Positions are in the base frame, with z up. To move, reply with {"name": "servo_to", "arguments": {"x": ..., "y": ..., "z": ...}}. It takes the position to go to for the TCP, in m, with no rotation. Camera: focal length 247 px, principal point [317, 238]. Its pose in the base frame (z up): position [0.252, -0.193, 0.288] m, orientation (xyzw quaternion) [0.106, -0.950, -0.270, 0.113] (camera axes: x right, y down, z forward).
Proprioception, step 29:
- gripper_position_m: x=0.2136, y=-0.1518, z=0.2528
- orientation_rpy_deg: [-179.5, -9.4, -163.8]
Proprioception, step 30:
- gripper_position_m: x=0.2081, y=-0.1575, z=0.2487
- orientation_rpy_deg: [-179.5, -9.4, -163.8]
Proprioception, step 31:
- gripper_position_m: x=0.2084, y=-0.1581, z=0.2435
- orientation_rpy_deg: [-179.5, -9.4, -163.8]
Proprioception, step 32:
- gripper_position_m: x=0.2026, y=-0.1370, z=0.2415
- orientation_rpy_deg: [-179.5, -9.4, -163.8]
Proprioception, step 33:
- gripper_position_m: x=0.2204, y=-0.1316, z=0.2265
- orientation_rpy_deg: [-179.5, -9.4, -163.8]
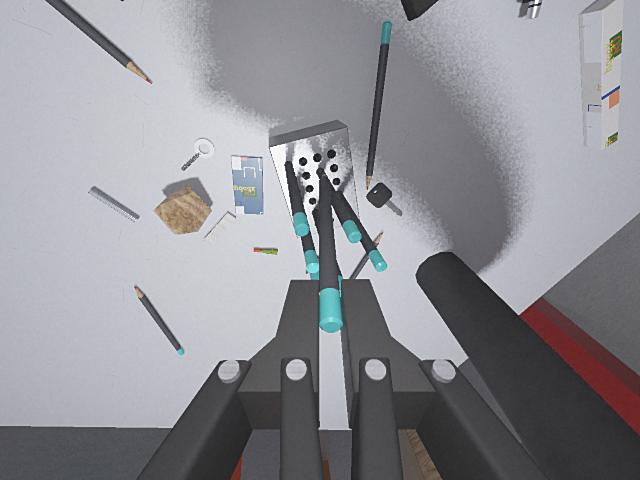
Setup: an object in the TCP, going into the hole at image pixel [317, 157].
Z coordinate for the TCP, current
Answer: 0.2265 m

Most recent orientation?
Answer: [-179.5, -9.4, -163.8]

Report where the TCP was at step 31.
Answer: x=0.2084, y=-0.1581, z=0.2435

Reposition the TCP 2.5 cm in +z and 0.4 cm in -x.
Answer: {"name": "servo_to", "arguments": {"x": 0.2164, "y": -0.1316, "z": 0.2515}}
